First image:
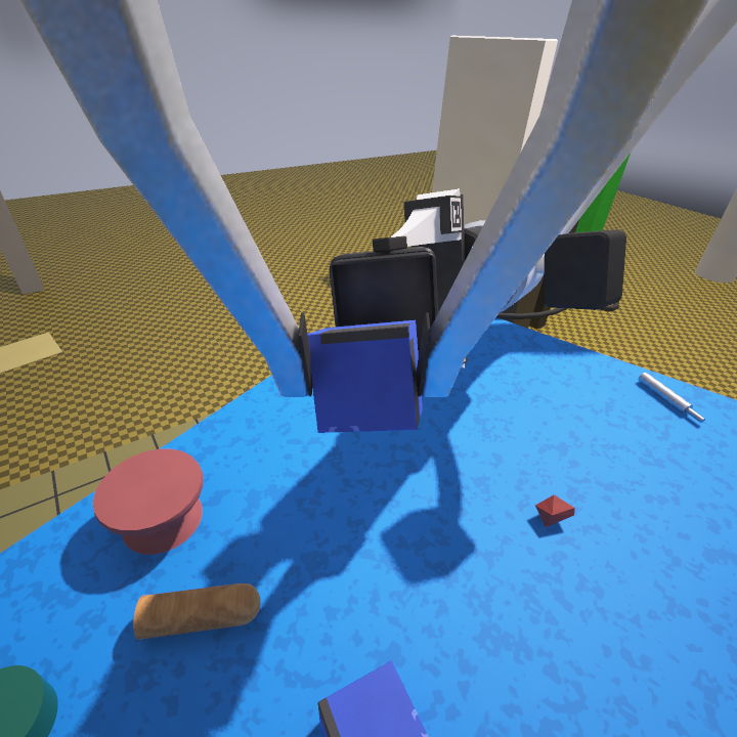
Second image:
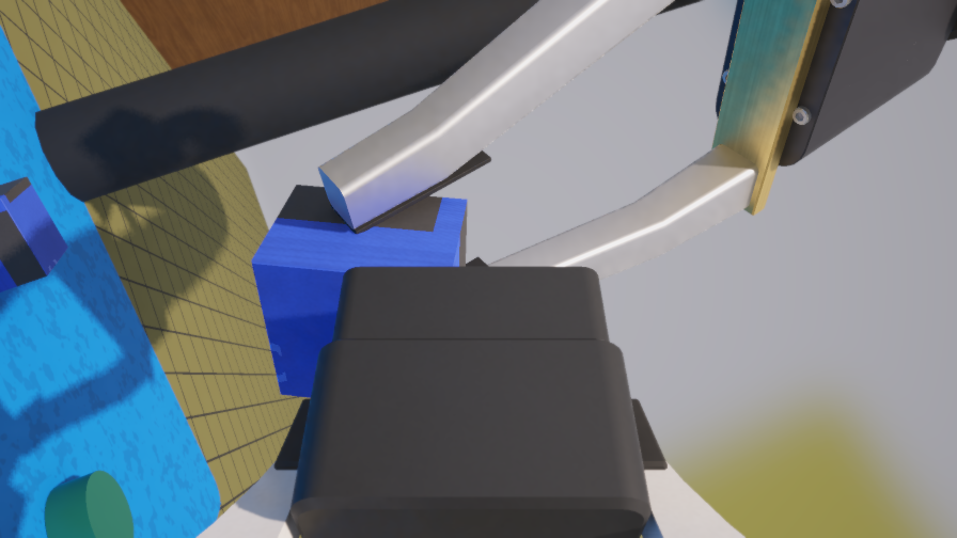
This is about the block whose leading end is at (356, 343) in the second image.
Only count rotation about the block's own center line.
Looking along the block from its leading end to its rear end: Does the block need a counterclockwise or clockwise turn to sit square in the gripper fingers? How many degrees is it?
counterclockwise, 6°
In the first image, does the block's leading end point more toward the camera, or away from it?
away
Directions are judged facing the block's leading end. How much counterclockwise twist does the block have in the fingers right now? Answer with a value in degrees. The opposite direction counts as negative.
-6
